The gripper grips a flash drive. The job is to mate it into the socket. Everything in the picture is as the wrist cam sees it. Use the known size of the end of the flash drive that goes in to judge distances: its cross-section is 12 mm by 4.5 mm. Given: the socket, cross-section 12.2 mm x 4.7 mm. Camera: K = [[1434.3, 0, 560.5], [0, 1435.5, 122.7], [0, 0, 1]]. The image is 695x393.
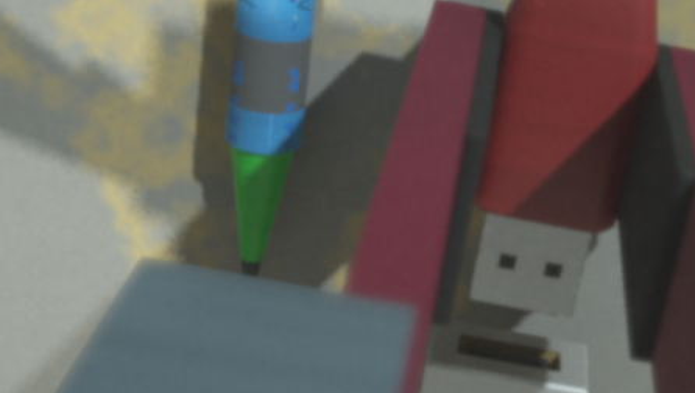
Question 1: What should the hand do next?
It's lined up and straight, so push it straight in.
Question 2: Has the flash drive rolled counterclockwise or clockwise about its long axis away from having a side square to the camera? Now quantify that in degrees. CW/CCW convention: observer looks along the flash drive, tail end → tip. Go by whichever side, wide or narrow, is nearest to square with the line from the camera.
counterclockwise, 4°
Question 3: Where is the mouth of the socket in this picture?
[509, 352]
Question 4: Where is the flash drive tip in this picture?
[521, 301]
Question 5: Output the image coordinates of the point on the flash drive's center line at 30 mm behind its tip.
[574, 58]
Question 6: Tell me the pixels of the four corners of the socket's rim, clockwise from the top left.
[459, 333], [560, 351], [560, 372], [456, 353]
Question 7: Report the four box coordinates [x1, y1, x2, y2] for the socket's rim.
[456, 333, 560, 372]
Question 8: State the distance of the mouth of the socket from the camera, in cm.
17.1 cm
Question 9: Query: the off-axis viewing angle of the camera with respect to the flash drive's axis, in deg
63°
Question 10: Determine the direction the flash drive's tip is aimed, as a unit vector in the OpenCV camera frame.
[-0.20, 0.92, 0.34]
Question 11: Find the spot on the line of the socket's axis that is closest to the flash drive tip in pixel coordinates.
[521, 301]
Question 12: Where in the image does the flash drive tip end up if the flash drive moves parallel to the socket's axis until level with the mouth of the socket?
[509, 352]
